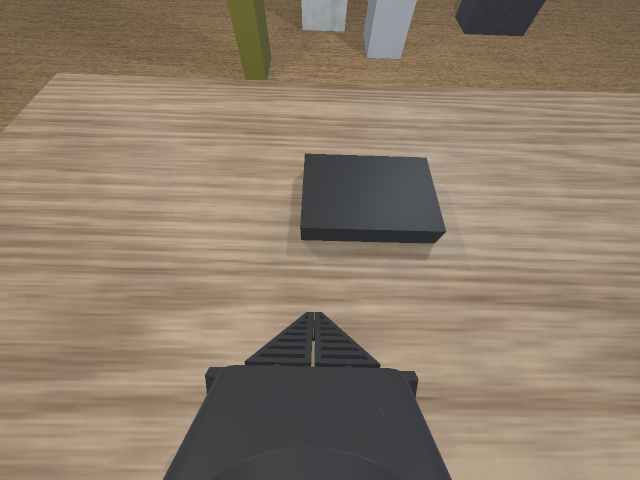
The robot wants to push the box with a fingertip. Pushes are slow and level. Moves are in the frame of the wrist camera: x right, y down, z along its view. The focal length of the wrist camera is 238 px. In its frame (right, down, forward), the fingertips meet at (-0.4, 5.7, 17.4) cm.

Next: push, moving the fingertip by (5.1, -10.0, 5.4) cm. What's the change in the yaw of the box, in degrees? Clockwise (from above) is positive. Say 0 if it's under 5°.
0

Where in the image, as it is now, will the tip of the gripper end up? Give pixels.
(368, 194)

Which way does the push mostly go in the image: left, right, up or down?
up

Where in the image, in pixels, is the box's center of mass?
(367, 196)
